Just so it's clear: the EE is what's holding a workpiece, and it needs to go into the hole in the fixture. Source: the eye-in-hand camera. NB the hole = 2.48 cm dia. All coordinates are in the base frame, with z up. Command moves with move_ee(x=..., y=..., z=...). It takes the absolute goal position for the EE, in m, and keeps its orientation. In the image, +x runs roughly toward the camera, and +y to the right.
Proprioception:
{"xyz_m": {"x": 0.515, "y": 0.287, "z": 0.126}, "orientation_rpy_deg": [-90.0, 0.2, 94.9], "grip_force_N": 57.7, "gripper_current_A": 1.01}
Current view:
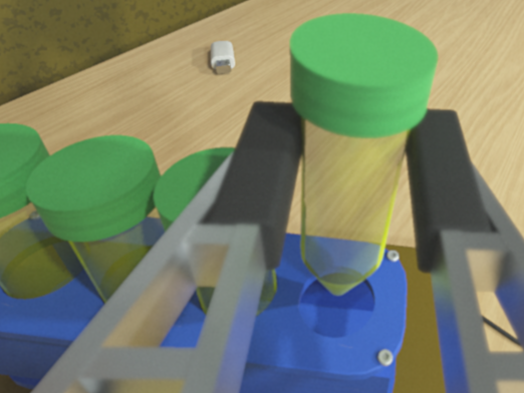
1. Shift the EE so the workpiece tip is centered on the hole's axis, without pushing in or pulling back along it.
move_ee(x=0.516, y=0.287, z=0.126)
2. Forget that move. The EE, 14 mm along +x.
move_ee(x=0.529, y=0.287, z=0.126)
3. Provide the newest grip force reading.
57.7 N
